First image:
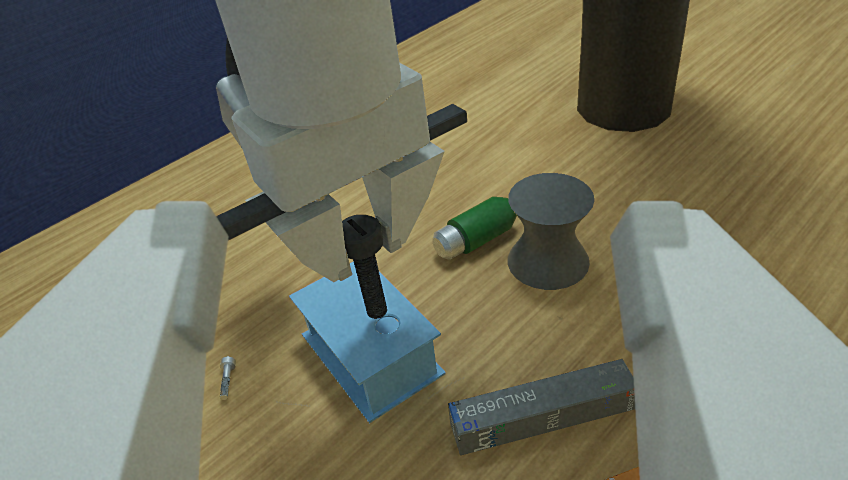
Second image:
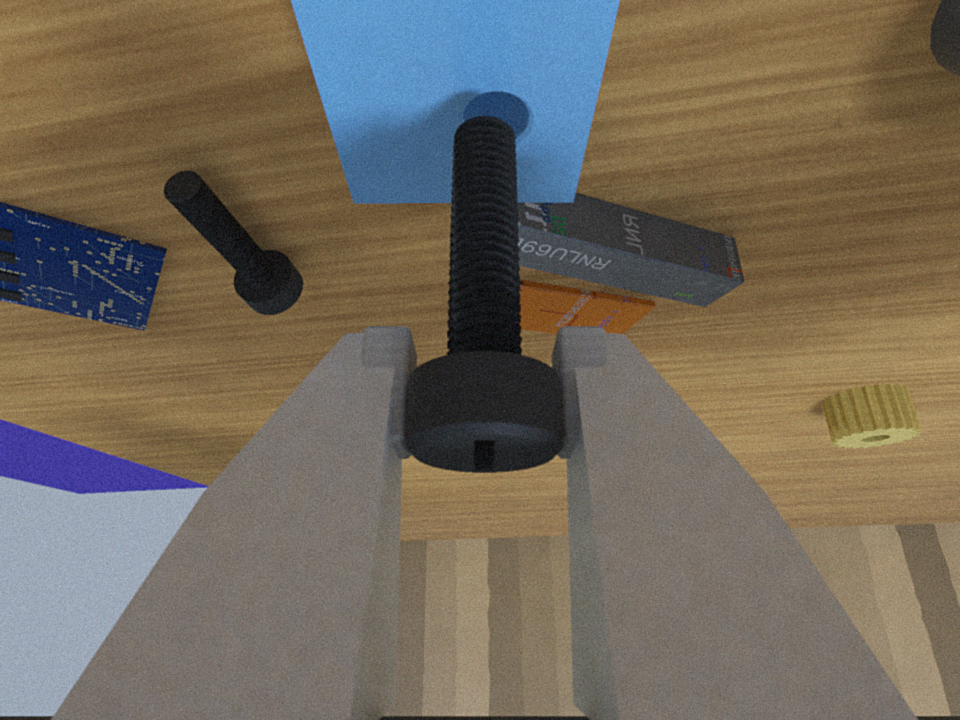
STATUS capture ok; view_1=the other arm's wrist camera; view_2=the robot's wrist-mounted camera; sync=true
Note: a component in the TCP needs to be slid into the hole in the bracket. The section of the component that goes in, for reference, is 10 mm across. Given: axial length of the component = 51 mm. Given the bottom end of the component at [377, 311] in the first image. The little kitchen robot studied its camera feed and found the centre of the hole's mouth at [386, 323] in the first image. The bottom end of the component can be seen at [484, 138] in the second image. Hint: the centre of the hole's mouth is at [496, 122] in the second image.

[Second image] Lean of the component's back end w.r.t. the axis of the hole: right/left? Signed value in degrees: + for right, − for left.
-1
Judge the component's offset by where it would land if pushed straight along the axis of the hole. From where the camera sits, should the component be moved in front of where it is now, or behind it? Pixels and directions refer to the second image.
behind
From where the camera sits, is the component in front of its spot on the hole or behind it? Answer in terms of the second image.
in front
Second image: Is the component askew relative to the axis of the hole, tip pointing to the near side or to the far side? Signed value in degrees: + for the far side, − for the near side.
1
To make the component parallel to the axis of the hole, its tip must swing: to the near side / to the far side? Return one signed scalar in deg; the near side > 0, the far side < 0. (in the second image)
1
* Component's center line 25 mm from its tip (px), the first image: [367, 272]
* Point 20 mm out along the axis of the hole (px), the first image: [381, 294]
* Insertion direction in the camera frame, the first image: [0.10, 0.74, 0.66]
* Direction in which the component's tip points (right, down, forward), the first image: [0.12, 0.75, 0.65]
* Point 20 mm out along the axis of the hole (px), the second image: [498, 219]
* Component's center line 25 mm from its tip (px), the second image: [484, 272]
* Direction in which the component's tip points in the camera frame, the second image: [0.00, -0.91, 0.42]
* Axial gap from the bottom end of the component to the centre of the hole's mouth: 0.007 m
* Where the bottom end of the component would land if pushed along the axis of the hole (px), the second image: [483, 105]
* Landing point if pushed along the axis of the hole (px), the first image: [379, 321]
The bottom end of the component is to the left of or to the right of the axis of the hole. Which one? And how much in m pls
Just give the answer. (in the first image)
0.003 m left
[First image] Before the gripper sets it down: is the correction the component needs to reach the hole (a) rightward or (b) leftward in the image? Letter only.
a
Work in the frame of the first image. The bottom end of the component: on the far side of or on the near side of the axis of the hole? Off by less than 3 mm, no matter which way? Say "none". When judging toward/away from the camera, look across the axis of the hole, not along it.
none
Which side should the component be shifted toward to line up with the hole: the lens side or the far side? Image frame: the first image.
the lens side
